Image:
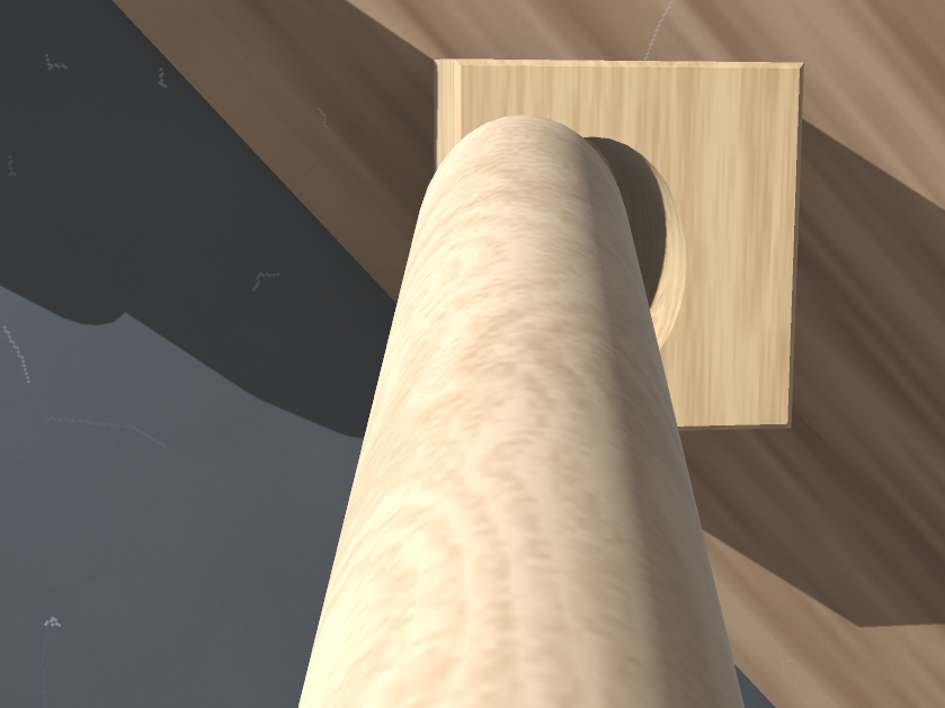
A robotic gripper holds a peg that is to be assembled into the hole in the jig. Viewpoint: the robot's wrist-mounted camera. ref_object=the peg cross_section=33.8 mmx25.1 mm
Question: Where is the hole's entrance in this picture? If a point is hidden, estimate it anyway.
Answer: [590, 265]

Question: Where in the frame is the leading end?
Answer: [522, 258]

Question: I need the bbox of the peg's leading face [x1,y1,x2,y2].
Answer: [415, 116, 630, 391]

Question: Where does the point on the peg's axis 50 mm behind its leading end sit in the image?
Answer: [522, 440]

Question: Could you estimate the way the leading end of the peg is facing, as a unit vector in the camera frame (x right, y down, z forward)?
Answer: [-0.01, -0.32, 0.95]

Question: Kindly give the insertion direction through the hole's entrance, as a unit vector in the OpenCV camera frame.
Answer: [-0.13, -0.14, 0.98]

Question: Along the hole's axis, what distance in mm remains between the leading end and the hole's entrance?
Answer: Unclear when looking along the axis: about 23 to 45 mm. A look from the side would help.

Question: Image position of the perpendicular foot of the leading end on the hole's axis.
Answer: [647, 313]

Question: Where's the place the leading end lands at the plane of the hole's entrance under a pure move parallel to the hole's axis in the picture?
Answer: [489, 220]

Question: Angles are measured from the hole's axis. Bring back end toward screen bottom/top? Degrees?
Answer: Toward screen top, 10°

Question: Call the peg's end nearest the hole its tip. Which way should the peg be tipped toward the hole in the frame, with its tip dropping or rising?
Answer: dropping

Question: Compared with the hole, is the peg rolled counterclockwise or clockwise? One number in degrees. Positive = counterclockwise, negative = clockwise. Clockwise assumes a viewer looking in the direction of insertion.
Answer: 0

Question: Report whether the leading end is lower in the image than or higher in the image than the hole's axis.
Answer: Higher

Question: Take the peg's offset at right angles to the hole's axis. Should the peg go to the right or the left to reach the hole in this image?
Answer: The right

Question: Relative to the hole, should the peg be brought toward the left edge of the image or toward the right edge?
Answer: It should be brought toward the right edge.

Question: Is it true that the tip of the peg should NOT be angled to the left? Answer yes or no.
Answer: no

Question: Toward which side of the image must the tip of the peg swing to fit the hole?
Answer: Left

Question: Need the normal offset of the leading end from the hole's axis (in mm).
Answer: 16 mm
